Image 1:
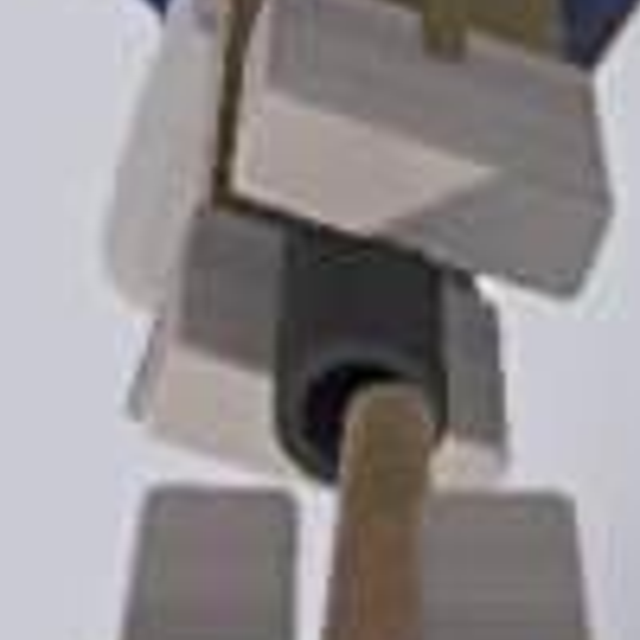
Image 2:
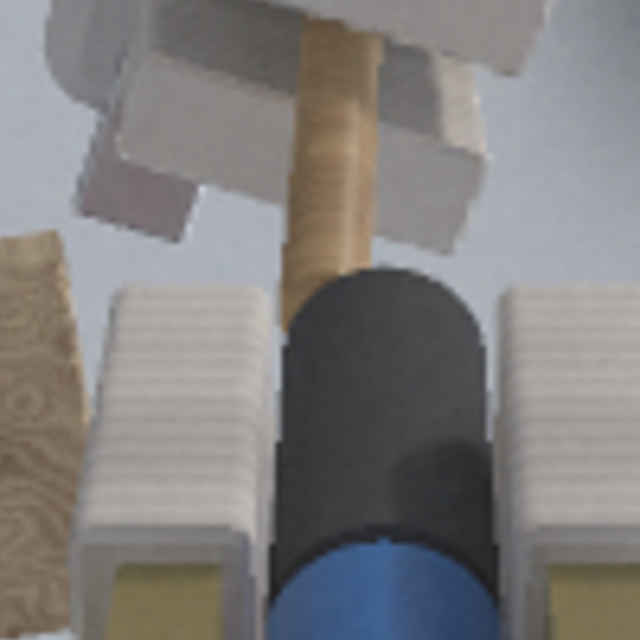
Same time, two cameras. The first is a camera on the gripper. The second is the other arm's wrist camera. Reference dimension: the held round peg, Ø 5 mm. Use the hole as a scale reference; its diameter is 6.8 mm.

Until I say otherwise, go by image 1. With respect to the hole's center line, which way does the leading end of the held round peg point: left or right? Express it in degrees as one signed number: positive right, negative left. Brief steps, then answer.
Leading end at (390, 423)
20 mm back along its center line: (375, 587)
If it were straight, that would be at (390, 587)
The difference has a component of 15.5 px left
At about 19.4 px/mm, that's 15.5 / 19.4 = 0.8 mm
Its rear end leans asin(0.8 / 20) = 2° that way, so its leading end points right
Answer: 2
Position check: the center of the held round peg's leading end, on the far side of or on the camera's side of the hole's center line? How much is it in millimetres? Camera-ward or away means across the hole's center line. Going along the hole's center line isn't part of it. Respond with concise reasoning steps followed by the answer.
Image 1: leading end at (390, 423), hole at (359, 415)
Image 2: leading end at (323, 313), hole at (384, 356)
Let g be the gap along the axis, d the offset away from image 1's camera, and s the offset to the right in image 1
s ≈ 1.8 mm
In image 1 it looks 0.4 mm out along the axis: 0.42 g + 0.91 d - 0.01 s = 0.4
In image 2 it looks 2.4 mm out along the axis: 0.43 g - 0.3 d - 0.85 s = 2.4
Solving: g = 7.2 mm, d = -2.8 mm
Answer: 2.8 mm to the camera's side
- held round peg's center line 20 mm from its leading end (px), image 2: (333, 160)
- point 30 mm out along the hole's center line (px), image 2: (384, 142)
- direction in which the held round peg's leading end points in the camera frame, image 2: [-0.01, 0.50, -0.86]
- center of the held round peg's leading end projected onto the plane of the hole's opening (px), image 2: (321, 370)
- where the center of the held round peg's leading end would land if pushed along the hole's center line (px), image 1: (390, 371)
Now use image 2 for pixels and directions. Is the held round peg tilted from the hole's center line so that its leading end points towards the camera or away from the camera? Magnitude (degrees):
2 degrees away
